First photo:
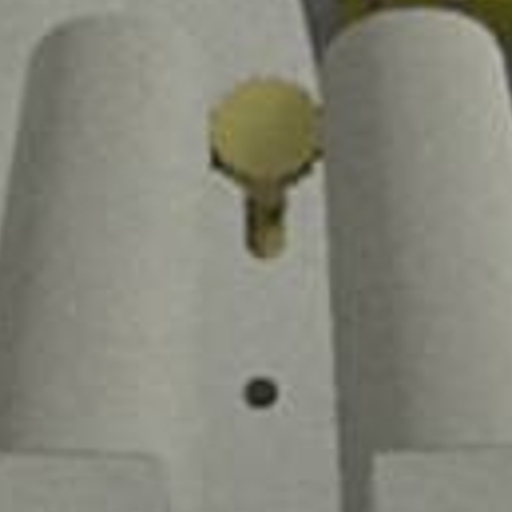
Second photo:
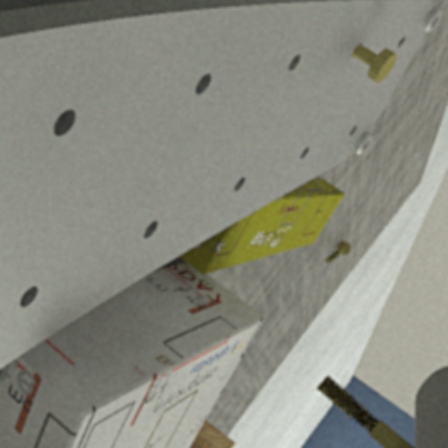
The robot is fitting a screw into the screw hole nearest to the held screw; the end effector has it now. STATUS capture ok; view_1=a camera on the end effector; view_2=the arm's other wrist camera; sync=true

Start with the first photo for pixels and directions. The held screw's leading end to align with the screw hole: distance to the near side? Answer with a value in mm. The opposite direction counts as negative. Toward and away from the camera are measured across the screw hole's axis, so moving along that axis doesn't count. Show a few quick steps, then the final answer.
The first photo: tip at (265, 242), screw hole at (260, 393)
The second photo: tip at (322, 382), screw hole at (151, 229)
Let g be the gap along the axis, d the offset away from the first photo's camera, and s the offset to the right in the first photo
s ≈ 1.9 mm
In the first photo it looks 10.9 mm out along the axis: 0.36 g + 0.93 d - 0.02 s = 10.9
In the second photo it looks 32.9 mm out along the axis: 0.91 g + 0.32 d + 0.24 s = 32.9
Solving: g = 36.5 mm, d = -2.4 mm
=> -2.4

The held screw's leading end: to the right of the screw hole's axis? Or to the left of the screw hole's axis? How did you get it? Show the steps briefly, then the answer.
Tip at (265, 242), screw hole at (260, 393)
Gap along the axis ≈ 36.3 mm
Pushed straight in, it lands at (284, 414)
Its miss has a component of 21.1 px right
Scale that way ≈ 10.83 px/mm
Offset = 21.1 / 10.83 = 1.9 mm
=> Right

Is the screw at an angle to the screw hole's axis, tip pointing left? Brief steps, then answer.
Tip at (265, 242)
10 mm back along its center line: (265, 187)
If it were straight, that would be at (257, 176)
The difference has a component of 6.5 px right
At about 14.9 px/mm, that's 6.5 / 14.9 = 0.4 mm
Its back end leans asin(0.4 / 10) = 2° that way, so its tip points left
=> Yes

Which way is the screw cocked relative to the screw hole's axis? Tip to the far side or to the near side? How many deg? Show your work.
Tip at (265, 242)
10 mm back along its center line: (265, 187)
If it were straight, that would be at (257, 176)
The difference has a component of 11.6 px to the near side
At about 12.91 px/mm, that's 11.6 / 12.91 = 0.9 mm
Its back end leans asin(0.9 / 10) = 5° that way, so its tip points to the far side
=> 5° to the far side

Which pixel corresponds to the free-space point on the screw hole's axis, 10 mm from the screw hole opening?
(254, 352)

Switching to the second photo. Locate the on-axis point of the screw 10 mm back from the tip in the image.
(374, 426)

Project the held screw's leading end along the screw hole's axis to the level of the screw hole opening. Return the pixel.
(138, 243)
